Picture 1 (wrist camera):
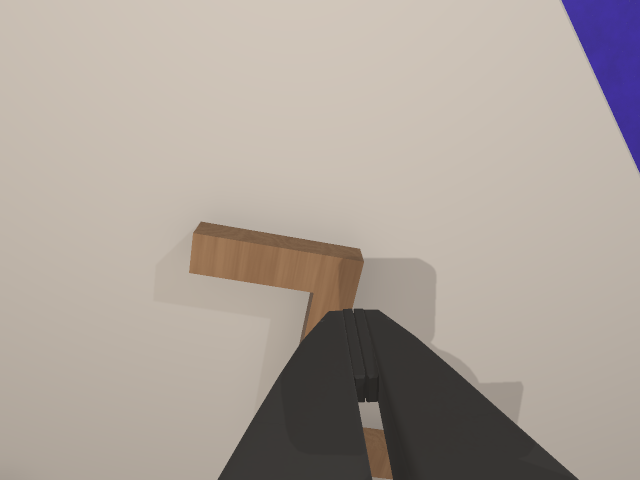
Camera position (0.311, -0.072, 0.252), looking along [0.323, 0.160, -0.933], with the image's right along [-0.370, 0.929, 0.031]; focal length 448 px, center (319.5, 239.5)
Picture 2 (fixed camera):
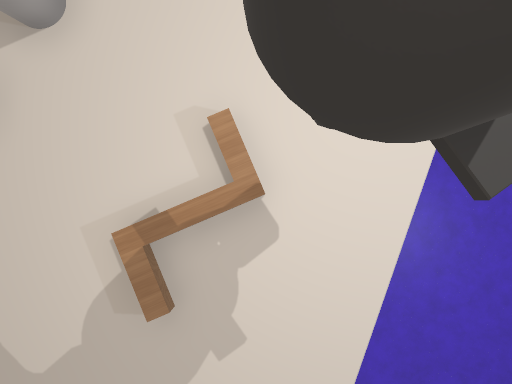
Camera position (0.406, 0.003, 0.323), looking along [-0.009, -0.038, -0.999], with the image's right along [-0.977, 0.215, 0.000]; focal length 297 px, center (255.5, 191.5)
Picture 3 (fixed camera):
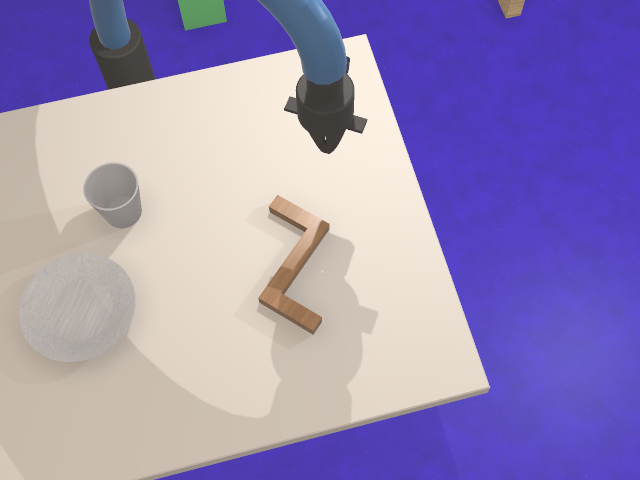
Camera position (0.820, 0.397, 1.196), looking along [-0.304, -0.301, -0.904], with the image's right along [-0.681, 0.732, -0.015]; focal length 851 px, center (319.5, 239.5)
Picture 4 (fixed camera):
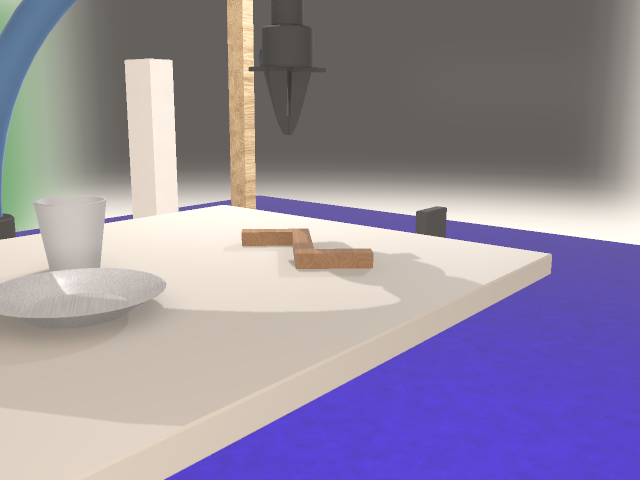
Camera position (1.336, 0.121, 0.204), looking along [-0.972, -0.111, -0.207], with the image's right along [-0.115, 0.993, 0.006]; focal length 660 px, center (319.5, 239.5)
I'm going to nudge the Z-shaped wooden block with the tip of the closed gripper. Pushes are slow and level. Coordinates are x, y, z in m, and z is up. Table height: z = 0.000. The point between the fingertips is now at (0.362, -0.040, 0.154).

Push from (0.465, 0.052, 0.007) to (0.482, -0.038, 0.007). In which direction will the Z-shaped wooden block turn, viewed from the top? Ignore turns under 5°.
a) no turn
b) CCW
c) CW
a
